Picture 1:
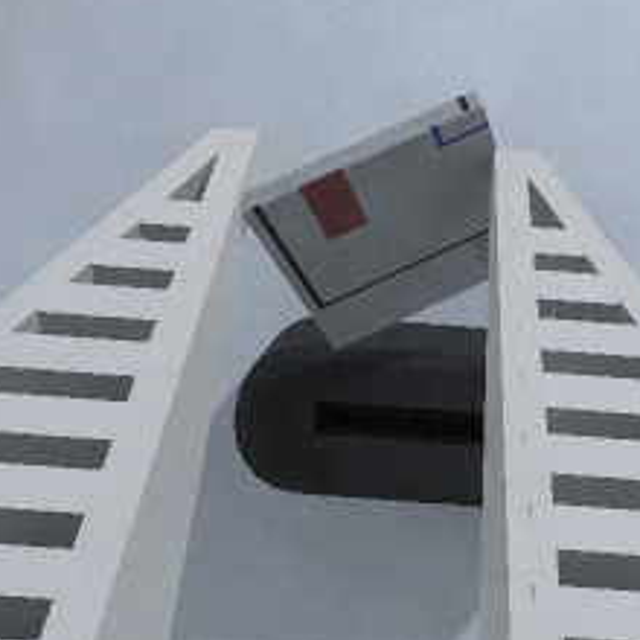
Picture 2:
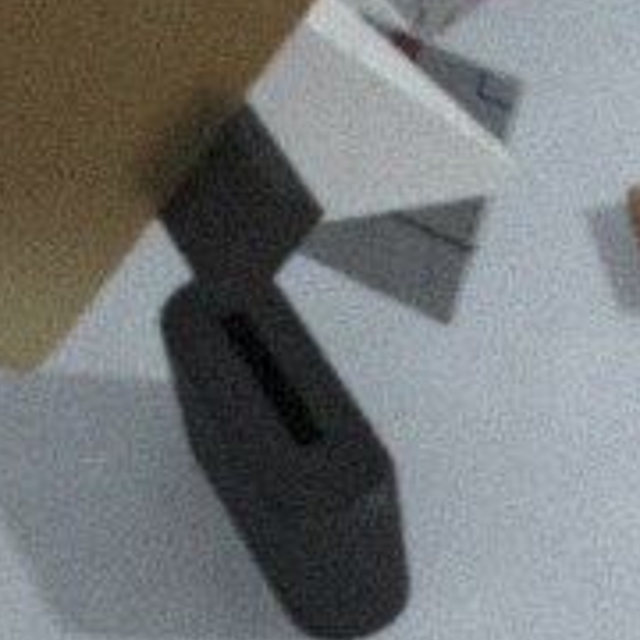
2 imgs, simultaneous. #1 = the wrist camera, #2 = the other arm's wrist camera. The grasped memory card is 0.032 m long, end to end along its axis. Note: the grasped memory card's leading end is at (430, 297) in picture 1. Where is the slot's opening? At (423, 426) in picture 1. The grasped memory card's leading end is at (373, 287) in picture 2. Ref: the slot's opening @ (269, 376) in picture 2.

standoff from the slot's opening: 7.8 mm
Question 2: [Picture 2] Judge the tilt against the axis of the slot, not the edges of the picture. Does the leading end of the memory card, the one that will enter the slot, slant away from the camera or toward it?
toward
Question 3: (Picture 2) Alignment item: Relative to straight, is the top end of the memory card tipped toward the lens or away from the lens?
The top end is tipped 25° away from the lens.
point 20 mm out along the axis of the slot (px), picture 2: (249, 268)
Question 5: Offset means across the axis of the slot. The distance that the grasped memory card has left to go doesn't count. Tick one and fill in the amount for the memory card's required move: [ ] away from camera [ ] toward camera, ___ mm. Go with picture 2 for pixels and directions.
Toward camera, 5.5 mm
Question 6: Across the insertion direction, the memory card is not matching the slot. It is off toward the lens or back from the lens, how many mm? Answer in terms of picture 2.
Back from the lens, 5.5 mm.
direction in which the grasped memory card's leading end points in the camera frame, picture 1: [0.20, 0.59, 0.78]
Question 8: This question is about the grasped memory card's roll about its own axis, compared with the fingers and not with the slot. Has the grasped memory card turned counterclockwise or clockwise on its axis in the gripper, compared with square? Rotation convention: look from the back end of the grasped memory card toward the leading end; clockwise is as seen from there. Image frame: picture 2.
counterclockwise
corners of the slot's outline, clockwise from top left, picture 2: (216, 317), (242, 306), (326, 437), (298, 449)
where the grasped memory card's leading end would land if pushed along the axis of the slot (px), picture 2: (378, 328)
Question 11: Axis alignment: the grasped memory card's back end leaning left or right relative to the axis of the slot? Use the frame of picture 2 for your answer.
right
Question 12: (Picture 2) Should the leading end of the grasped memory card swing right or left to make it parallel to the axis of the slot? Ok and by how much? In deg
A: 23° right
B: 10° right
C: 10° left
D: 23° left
A
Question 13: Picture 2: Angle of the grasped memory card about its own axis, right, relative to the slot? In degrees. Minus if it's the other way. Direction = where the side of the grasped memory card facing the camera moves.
29
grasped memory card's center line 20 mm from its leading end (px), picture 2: (415, 139)
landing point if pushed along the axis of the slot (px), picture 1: (430, 290)
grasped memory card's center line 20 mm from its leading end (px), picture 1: (390, 213)
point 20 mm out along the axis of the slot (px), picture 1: (424, 471)
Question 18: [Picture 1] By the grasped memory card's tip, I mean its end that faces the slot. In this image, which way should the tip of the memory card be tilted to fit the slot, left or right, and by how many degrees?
Left, 12 degrees
